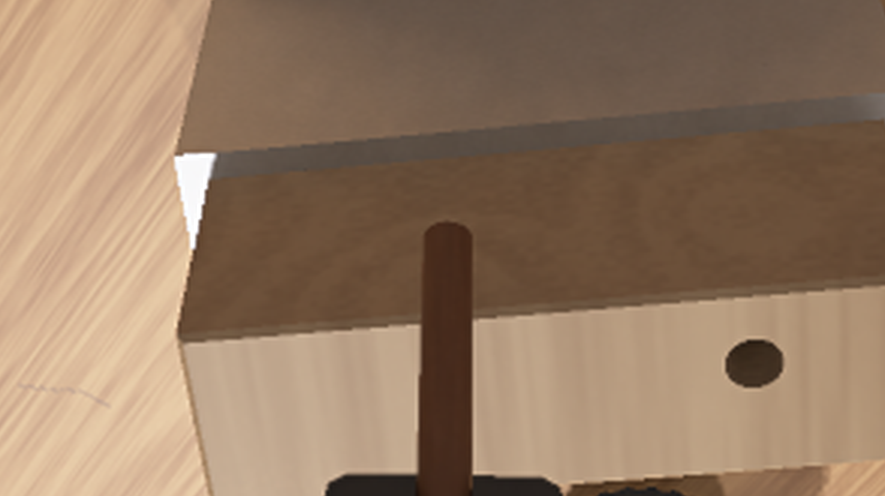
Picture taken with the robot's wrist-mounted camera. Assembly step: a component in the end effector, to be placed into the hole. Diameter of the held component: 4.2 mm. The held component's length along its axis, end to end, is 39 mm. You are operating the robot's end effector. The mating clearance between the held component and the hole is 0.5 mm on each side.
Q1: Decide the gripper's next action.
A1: Tilt the component's tail end 14.1° toward the viewer, pivoting on its tip. Shift the component 25.0 mm to the right and 17.4 mm away from the viewer. Then slide it straight in.
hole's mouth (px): (754, 363)
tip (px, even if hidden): (447, 234)
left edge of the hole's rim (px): (724, 366)
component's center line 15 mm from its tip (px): (445, 368)
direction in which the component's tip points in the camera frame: [0.03, -0.73, 0.69]
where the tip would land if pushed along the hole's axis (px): (448, 223)
